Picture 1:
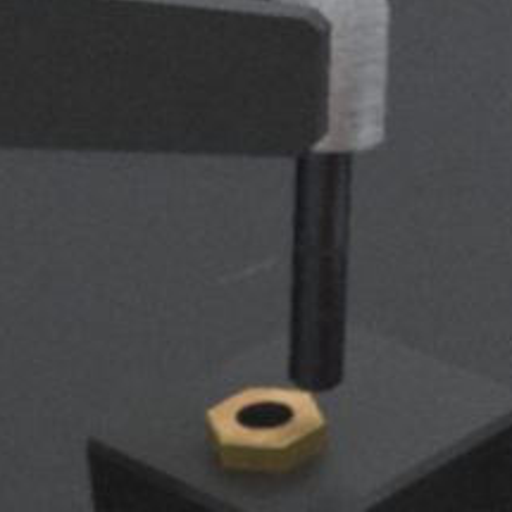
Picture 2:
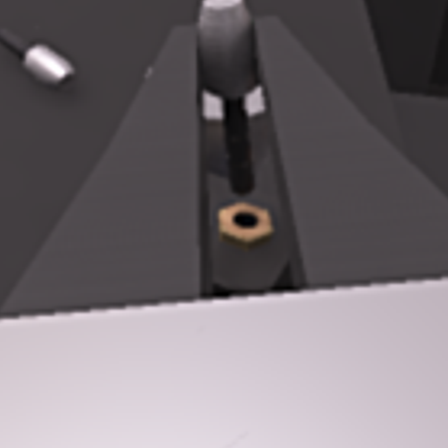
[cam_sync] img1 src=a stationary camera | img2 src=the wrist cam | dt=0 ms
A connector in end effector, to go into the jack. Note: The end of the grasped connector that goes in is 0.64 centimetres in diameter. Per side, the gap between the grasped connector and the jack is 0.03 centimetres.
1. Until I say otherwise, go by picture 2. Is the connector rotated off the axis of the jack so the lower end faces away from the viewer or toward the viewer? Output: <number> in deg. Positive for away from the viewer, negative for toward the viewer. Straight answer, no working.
-3
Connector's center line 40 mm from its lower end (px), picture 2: (227, 47)
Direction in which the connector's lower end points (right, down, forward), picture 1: [-0.01, 0.98, 0.19]
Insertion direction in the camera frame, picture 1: [0.12, 0.94, 0.31]
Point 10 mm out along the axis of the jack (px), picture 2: (249, 188)
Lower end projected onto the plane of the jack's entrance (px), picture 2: (241, 204)
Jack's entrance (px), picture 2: (245, 220)
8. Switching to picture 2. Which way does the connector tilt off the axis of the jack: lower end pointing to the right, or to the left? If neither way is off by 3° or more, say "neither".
Right
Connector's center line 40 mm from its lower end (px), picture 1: (327, 49)
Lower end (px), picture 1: (315, 385)
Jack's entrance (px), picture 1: (264, 415)
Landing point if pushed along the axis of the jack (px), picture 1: (318, 417)
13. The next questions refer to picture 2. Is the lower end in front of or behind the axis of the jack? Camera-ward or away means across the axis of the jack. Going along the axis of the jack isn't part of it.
Behind
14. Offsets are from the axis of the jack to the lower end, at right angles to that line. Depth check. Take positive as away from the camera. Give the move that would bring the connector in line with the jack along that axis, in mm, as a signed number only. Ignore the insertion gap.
-6.2
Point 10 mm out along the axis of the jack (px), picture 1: (256, 338)
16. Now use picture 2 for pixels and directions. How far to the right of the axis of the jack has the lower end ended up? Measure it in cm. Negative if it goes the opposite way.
-0.14
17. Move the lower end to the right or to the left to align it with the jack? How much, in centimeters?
Right, 0.14 cm
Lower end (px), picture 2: (242, 191)
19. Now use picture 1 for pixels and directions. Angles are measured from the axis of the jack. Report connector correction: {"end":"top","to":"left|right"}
{"end":"top","to":"left"}
